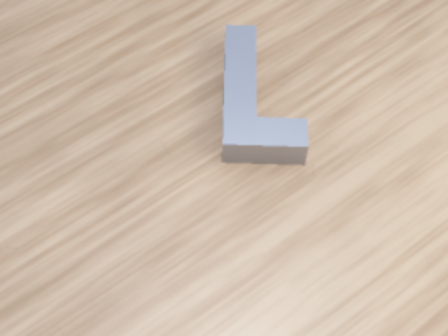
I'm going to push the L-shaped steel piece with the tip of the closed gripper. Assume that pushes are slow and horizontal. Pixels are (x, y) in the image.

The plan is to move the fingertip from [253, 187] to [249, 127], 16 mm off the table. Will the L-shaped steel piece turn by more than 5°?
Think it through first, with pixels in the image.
In the image, it goes mostly up.
The center of mass is at [249, 103].
The push's line passes through the center of mass.
Pushing up, through the center of mass, slides it with almost no turn.
Answer: No
